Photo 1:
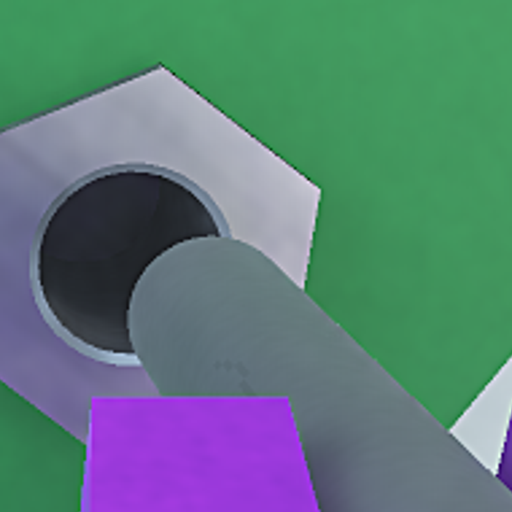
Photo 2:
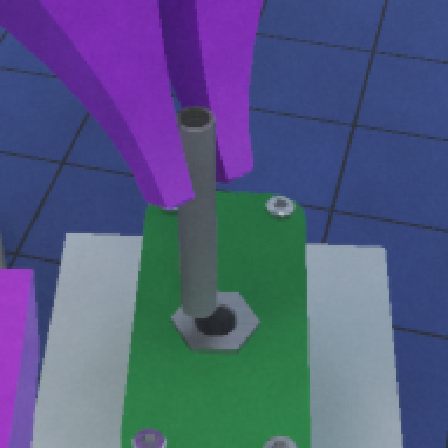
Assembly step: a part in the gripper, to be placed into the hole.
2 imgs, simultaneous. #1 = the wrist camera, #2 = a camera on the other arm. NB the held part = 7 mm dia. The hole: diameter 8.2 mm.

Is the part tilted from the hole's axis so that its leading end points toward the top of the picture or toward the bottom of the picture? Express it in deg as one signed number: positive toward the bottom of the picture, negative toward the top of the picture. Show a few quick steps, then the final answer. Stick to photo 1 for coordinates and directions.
Leading end at [210, 317]
20 mm back along its center line: [306, 435]
If it were straight, that would be at [288, 425]
The difference has a component of 9.3 px toward the bottom of the picture
At about 27.89 px/mm, that's 9.3 / 27.89 = 0.3 mm
Its rear end leans asin(0.3 / 20) = 1° that way, so its leading end points toward the top of the picture
So: -1
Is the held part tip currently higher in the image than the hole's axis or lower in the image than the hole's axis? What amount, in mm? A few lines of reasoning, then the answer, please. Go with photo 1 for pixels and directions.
Leading end at [210, 317], hole at [132, 265]
Gap along the axis ≈ 4.3 mm
Pushed straight in, it lands at [197, 299]
Its miss has a component of 33.9 px toward the bottom of the picture
Scale that way ≈ 22.32 px/mm
Offset = 33.9 / 22.32 = 1.5 mm
So: 1.5 mm lower
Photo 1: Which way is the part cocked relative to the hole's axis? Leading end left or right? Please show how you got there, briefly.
Leading end at [210, 317]
20 mm back along its center line: [306, 435]
If it were straight, that would be at [288, 425]
The difference has a component of 18.2 px right
At about 28.78 px/mm, that's 18.2 / 28.78 = 0.6 mm
Its rear end leans asin(0.6 / 20) = 2° that way, so its leading end points left
So: left
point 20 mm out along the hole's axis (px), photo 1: [190, 357]
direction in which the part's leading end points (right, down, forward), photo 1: [0.00, -0.20, 0.98]
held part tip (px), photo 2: [199, 305]
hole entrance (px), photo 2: [215, 319]
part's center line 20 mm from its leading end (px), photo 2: [197, 229]
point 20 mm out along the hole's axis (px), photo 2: [218, 245]
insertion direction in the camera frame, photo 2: [0.01, 0.74, 0.67]
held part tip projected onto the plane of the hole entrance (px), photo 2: [198, 320]
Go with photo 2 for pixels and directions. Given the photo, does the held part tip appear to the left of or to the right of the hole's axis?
left
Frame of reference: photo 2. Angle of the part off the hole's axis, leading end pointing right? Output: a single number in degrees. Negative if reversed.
2
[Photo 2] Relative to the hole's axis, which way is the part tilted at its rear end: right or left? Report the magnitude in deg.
2° left
